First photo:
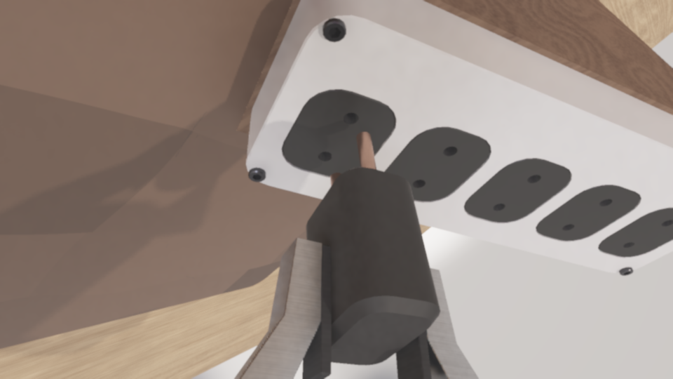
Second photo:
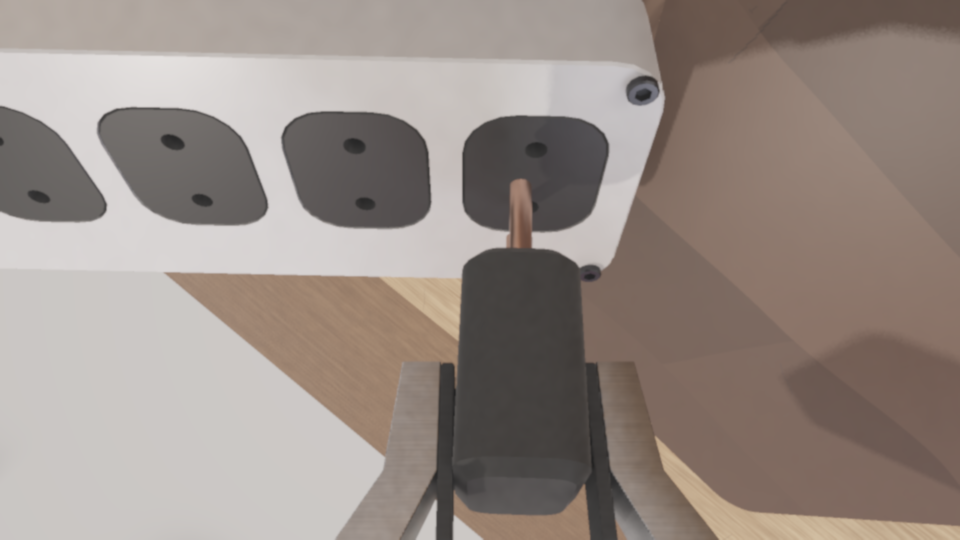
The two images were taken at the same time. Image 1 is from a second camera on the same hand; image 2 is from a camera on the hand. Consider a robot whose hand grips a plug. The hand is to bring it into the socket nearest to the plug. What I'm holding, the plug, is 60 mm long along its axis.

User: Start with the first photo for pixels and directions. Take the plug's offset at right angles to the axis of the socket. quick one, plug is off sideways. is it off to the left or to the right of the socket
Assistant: to the right

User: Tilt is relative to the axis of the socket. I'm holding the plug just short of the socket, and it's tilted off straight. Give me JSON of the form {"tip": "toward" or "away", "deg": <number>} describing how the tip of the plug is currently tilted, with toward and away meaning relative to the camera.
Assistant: {"tip": "away", "deg": 2.0}

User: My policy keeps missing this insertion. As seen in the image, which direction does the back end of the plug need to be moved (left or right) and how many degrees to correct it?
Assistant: Left, 2.2 degrees
